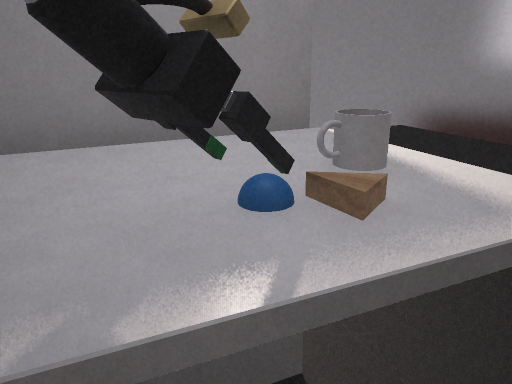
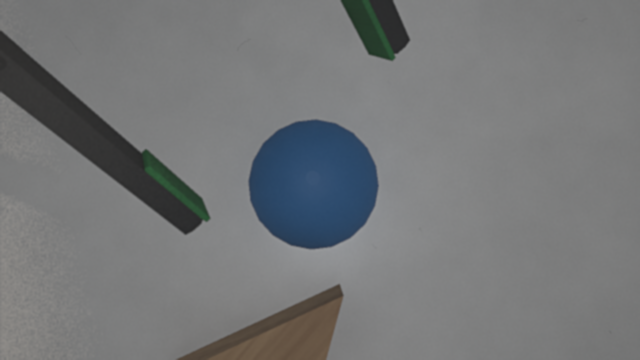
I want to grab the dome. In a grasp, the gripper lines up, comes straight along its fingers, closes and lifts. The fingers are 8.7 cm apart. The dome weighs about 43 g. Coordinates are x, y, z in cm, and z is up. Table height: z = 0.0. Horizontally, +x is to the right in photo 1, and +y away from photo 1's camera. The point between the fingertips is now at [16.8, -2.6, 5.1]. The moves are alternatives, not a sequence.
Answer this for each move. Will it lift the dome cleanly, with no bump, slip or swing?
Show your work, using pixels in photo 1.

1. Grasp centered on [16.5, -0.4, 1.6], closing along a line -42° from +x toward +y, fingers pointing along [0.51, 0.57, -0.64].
Open fingertips: [224, 178] and [279, 192]
Their height above the table: 1.6 cm
Way in: a finger hits the dome at [271, 194].
Answer: No

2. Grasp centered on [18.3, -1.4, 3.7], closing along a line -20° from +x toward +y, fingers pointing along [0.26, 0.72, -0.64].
Open fingertips: [230, 166] and [304, 172]
Their height above the table: 3.7 cm
Way in: clear.
The fingers overlap it by 0.2 cm from their tips.
They meet a corner or a slope.
That's too steep for friction to hold.
Answer: No

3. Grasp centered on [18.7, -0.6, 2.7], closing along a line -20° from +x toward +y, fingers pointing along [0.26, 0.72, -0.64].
Open fingertips: [233, 172] and [306, 178]
Their height above the table: 2.7 cm
Way in: clear.
The fingers overlap it by 1.7 cm from their tips.
They meet a corner or a slope.
That's too steep for friction to hold.
Answer: No

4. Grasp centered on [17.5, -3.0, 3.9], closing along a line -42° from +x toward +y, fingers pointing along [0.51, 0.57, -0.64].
Open fingertips: [230, 165] and [291, 179]
Their height above the table: 3.9 cm
Way in: clear.
Between the pads: nothing. They close 0.6 cm short of it.
Answer: No

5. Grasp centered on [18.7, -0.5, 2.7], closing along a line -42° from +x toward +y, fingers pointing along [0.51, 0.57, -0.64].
Open fingertips: [241, 169] and [300, 182]
Their height above the table: 2.7 cm
Way in: clear.
The fingers overlap it by 1.7 cm from their tips.
They meet a corner or a slope.
That's too steep for friction to hold.
Answer: No
